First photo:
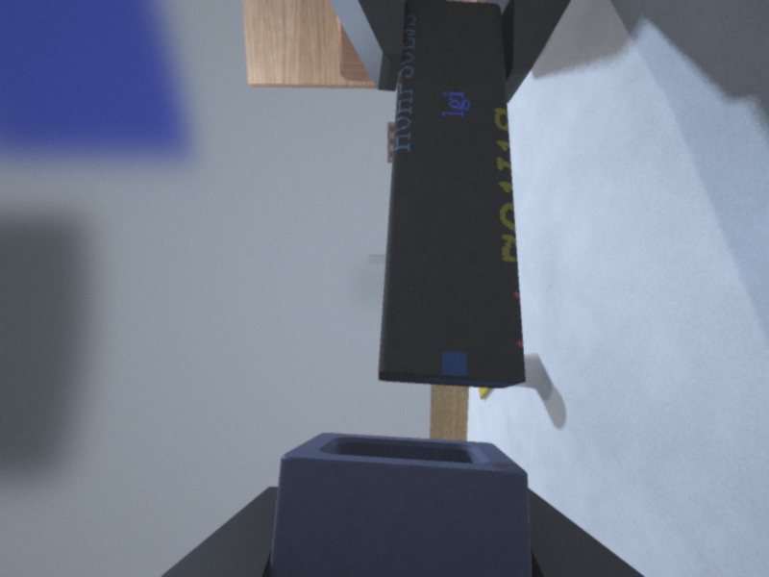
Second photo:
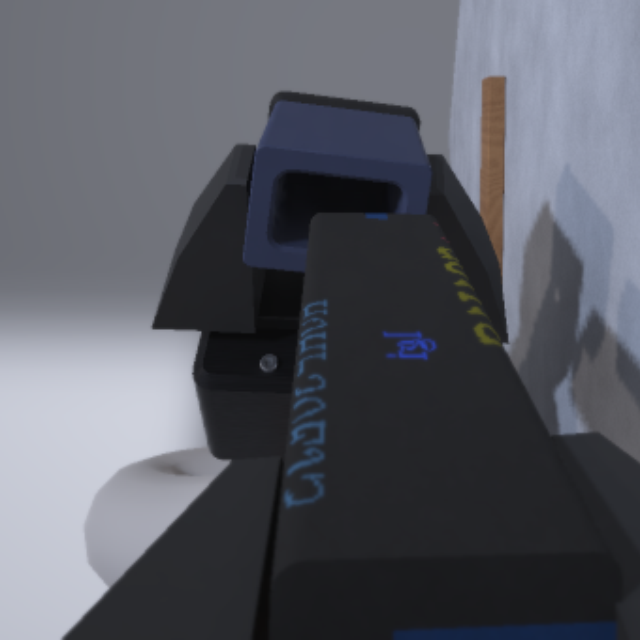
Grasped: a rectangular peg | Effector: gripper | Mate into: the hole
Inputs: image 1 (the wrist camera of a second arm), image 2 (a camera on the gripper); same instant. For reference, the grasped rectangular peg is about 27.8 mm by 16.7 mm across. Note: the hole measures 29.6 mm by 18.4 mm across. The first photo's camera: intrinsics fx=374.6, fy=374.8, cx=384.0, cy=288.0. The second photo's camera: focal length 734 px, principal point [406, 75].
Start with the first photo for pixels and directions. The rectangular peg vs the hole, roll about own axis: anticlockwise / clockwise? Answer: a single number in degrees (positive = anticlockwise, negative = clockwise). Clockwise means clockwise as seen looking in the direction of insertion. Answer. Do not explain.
5.3
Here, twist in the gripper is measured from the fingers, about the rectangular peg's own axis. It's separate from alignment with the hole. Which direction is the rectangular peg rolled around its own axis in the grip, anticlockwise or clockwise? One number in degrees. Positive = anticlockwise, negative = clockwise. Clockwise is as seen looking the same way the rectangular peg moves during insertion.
-5.5
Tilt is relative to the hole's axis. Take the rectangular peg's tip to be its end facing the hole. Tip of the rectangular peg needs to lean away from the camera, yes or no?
Yes
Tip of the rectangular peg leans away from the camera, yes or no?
No
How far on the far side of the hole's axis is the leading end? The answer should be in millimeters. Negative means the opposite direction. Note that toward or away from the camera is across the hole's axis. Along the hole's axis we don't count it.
-1
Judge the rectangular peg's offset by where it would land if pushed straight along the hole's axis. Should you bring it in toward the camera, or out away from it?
Out away from it
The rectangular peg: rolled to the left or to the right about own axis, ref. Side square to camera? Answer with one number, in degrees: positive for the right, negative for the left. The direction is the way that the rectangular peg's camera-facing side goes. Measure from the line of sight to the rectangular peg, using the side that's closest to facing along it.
9.6
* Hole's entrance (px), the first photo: [403, 448]
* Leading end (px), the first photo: [446, 380]
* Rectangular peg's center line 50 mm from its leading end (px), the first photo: [447, 176]
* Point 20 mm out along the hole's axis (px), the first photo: [406, 348]
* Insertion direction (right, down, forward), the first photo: [-0.05, 0.97, -0.23]
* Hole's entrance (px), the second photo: [337, 216]
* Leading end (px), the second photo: [373, 251]
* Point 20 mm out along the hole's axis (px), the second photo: [336, 253]
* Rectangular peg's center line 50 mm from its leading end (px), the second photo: [392, 355]
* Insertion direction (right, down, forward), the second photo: [-0.08, -0.19, 0.98]
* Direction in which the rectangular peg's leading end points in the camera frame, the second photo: [-0.10, -0.07, 0.99]
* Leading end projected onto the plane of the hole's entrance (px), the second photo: [371, 226]
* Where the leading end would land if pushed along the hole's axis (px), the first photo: [445, 452]
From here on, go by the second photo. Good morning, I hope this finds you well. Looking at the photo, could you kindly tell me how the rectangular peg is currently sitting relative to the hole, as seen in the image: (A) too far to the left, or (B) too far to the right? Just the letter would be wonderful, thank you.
B
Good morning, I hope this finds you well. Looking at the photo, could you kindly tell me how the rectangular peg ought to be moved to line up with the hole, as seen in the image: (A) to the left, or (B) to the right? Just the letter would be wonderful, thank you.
A
